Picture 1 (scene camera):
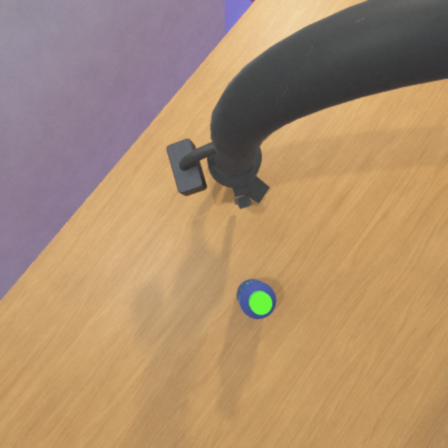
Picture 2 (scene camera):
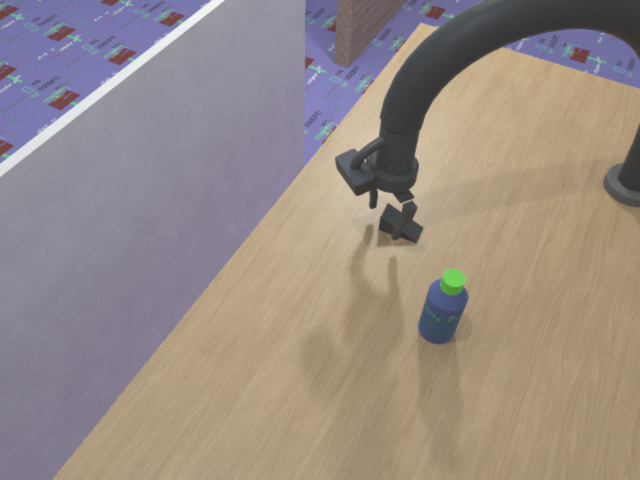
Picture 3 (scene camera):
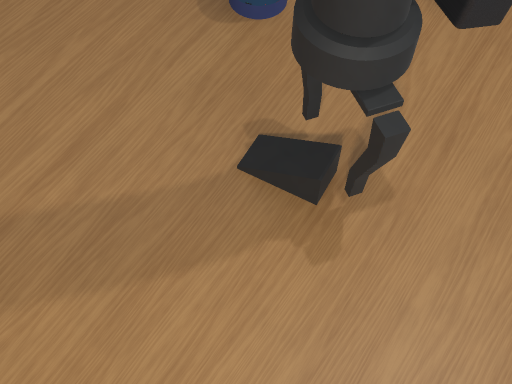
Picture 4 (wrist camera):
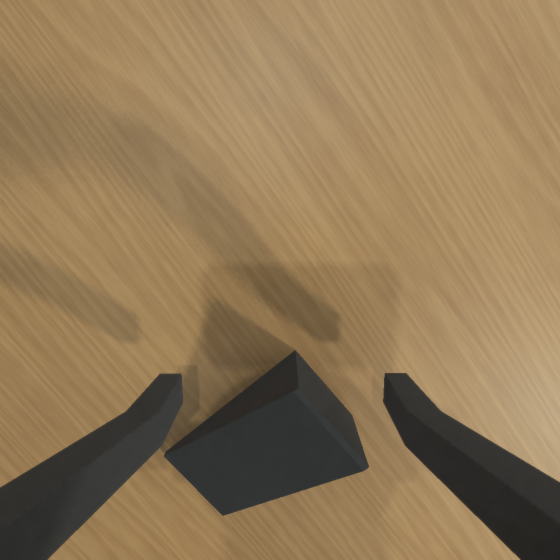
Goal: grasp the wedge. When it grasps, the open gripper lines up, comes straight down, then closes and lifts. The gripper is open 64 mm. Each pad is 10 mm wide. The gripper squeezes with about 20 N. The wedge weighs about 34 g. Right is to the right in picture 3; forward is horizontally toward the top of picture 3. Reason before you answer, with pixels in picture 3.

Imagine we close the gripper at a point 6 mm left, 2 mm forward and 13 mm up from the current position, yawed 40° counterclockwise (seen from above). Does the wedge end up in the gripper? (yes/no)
Open fingertips: [282, 120] and [366, 155]
Their height above the table: 33 mm
Way in: clear.
Between the pads: nothing. They close 3 mm short of it.
Answer: no
